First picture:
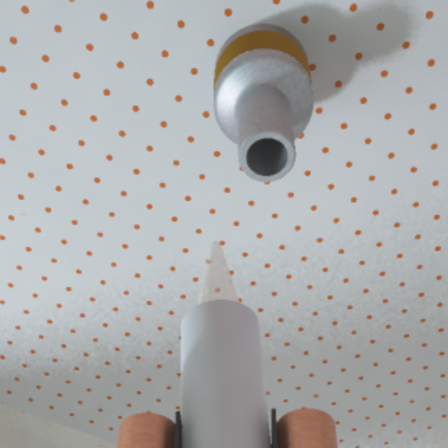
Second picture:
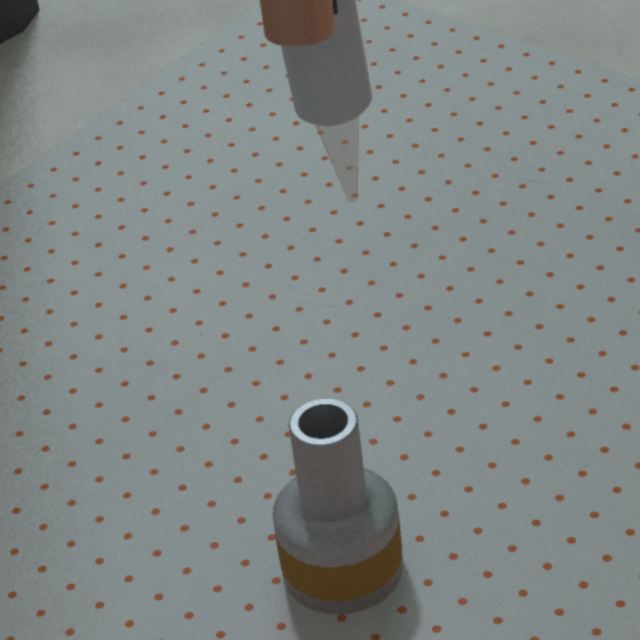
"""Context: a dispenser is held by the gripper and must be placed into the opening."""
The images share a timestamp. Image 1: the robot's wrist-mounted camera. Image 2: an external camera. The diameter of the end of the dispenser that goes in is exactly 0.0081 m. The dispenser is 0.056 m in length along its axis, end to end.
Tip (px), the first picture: (216, 244)
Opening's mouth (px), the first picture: (267, 157)
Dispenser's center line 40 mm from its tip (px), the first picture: (225, 428)
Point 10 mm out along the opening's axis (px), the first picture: (268, 182)
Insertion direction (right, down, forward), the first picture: [-0.01, -0.76, 0.65]
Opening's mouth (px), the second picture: (323, 421)
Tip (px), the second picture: (352, 199)
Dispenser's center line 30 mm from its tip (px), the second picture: (322, 49)
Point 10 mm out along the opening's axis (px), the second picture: (317, 380)
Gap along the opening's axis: 41.8 mm
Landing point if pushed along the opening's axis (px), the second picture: (371, 382)
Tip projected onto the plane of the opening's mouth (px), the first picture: (217, 124)

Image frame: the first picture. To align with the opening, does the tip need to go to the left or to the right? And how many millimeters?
Right, 10.4 mm

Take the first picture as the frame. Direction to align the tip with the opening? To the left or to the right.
Right

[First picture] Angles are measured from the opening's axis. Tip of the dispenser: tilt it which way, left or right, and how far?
2° to the right

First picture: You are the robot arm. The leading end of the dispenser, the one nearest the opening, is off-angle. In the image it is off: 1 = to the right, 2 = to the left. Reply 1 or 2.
2

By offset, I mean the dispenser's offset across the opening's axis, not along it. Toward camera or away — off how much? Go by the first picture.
8.0 mm toward the camera.

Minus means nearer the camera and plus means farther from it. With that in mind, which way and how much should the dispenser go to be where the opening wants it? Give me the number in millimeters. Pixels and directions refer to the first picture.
+8.0 mm

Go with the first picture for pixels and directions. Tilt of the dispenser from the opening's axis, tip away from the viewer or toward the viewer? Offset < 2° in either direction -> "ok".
Toward

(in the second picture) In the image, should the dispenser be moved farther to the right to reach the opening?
No

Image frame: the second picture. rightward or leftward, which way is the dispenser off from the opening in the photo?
rightward

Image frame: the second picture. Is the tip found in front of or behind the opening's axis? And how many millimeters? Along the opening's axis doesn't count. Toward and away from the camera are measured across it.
Behind, 8.9 mm

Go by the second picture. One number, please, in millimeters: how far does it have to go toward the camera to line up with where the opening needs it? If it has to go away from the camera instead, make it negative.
+8.9 mm
